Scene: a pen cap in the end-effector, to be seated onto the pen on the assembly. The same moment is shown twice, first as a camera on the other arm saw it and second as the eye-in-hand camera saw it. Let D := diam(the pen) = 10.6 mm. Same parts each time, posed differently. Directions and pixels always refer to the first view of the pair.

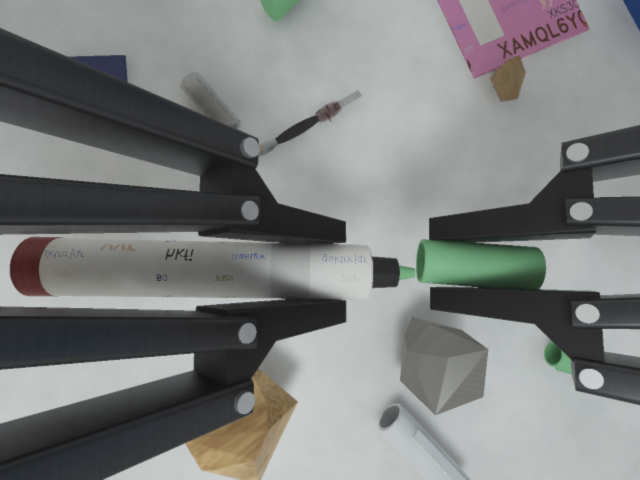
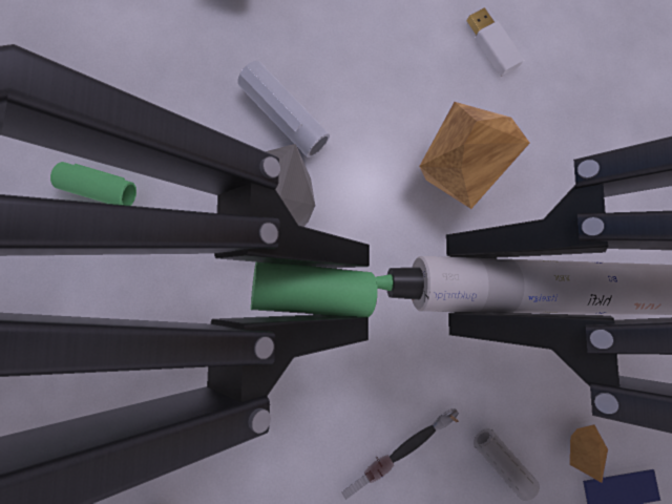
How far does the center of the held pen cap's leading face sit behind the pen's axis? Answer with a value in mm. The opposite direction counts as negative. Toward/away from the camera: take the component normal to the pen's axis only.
-2.6

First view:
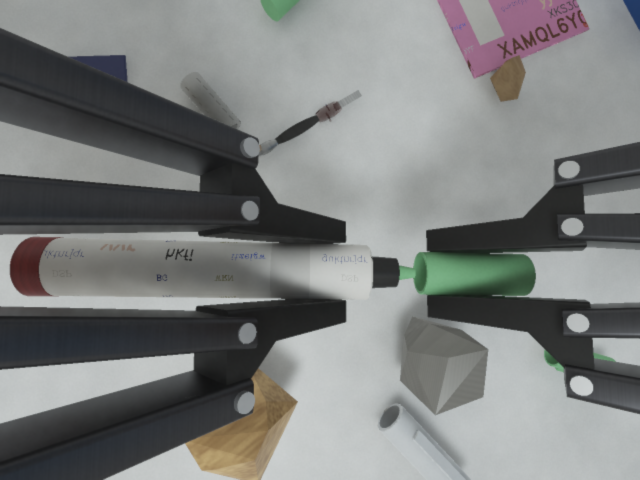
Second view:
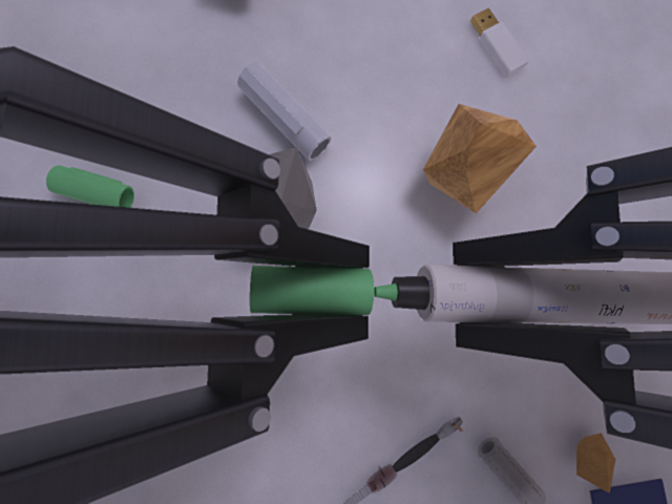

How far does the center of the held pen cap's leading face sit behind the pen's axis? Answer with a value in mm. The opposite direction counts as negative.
0.0
